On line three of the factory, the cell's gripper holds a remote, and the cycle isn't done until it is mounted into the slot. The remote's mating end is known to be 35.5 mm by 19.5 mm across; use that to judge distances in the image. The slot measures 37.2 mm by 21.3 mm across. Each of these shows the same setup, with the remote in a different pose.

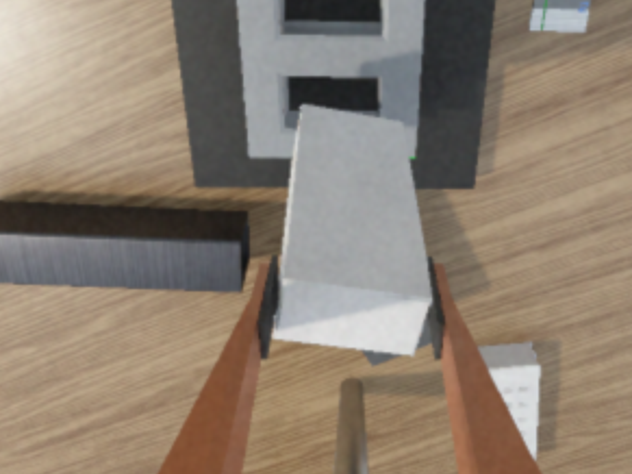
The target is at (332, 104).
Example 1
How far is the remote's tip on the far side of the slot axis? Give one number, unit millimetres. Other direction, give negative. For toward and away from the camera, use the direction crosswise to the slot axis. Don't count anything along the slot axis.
+3
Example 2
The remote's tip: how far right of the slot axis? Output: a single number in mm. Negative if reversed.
+6
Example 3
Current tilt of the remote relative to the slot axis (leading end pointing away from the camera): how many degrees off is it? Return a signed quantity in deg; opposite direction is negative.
-5
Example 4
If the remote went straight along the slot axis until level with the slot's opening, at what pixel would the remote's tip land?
(347, 112)

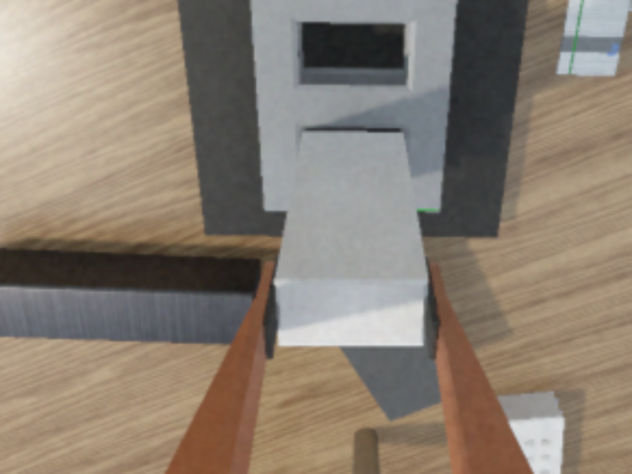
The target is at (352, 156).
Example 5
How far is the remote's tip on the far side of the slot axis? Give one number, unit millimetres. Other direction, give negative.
0
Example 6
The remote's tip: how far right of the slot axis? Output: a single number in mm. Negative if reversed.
0
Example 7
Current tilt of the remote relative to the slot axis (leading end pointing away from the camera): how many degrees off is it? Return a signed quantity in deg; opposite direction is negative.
0
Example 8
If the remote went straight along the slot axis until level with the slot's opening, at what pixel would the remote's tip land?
(352, 156)

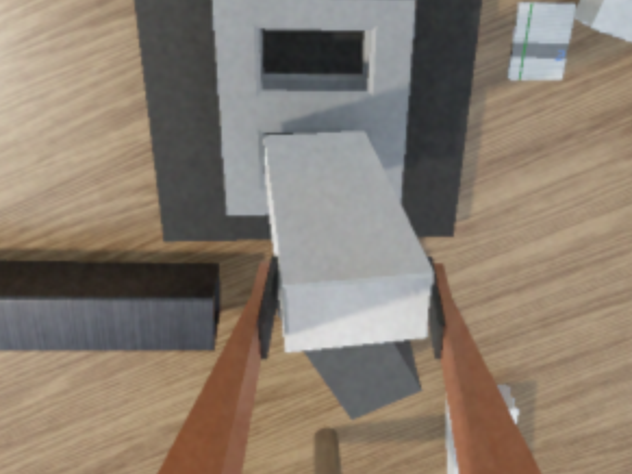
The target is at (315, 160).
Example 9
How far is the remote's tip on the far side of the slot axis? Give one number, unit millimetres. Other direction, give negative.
-3
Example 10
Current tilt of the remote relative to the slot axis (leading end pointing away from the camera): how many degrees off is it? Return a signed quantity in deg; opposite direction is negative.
0
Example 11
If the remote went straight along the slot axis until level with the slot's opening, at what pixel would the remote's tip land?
(314, 152)

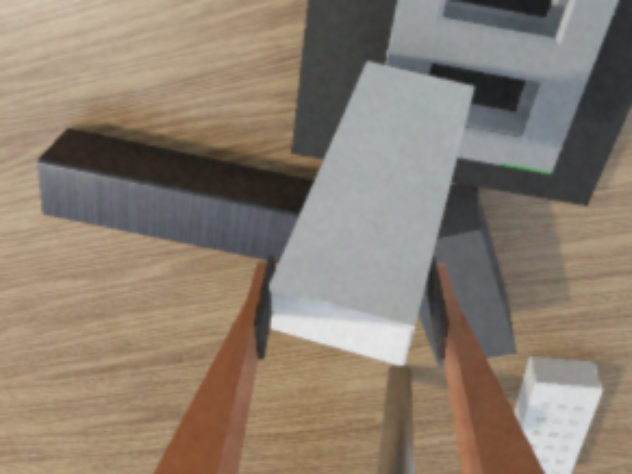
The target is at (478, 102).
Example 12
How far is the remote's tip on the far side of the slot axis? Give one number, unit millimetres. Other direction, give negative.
-7
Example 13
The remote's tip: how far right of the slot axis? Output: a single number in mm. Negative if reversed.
-21
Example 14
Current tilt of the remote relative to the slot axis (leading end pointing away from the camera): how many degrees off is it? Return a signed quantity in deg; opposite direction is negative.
-12
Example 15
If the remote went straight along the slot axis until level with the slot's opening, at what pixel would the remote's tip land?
(416, 88)

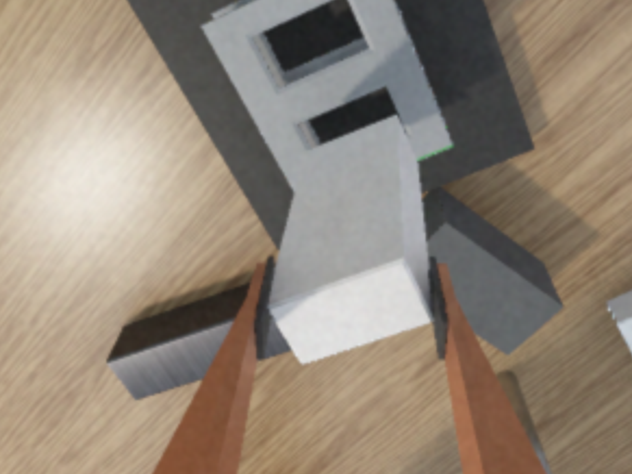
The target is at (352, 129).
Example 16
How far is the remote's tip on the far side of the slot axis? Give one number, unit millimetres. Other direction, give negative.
+2
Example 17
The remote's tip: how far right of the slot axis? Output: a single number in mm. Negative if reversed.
+3
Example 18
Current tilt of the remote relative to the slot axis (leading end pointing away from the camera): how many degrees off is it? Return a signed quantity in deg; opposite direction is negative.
0
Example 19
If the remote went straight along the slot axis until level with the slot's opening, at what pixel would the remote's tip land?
(361, 133)

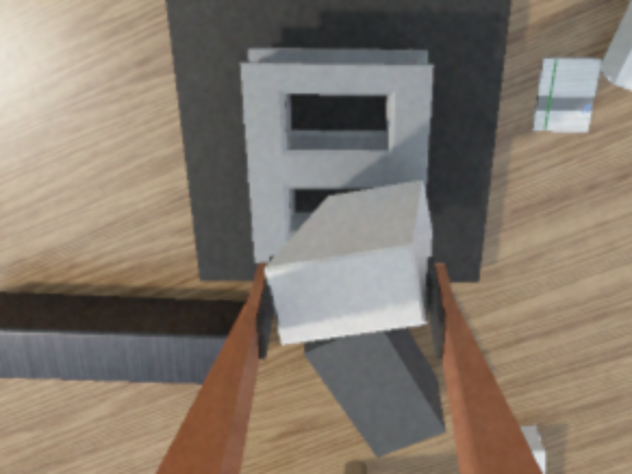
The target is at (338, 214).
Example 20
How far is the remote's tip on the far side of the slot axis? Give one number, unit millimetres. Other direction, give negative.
-4
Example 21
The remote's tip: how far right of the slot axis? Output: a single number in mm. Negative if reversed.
+16
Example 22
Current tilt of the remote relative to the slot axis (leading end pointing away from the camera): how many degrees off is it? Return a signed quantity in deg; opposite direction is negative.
+16
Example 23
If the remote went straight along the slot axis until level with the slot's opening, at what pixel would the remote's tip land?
(379, 204)

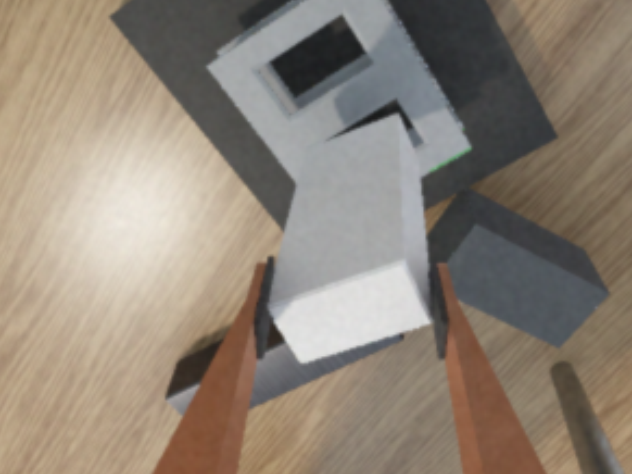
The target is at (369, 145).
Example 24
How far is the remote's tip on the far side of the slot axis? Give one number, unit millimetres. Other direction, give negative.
-5
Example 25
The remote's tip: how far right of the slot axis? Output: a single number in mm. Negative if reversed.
-3
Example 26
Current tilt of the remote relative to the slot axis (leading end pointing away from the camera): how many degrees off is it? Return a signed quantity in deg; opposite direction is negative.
-1
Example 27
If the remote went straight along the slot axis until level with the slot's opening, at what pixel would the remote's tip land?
(362, 135)

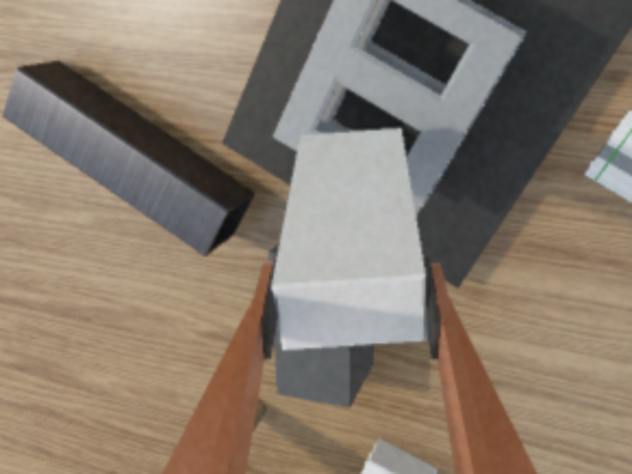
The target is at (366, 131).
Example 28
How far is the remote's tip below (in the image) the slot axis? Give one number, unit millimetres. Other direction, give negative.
+5
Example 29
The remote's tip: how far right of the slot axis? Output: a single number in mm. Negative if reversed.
+1
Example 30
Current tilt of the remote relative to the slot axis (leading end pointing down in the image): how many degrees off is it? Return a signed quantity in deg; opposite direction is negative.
-9
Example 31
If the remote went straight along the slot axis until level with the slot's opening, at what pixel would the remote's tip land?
(368, 144)
